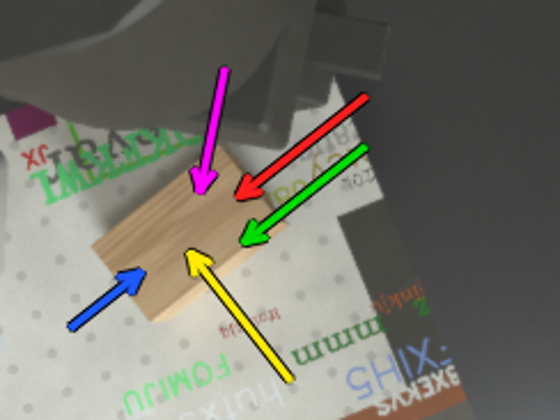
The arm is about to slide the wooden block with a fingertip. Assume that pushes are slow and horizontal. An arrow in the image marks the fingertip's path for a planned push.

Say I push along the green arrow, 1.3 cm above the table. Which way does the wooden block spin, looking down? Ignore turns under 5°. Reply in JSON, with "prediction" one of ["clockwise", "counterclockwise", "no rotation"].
{"prediction": "clockwise"}
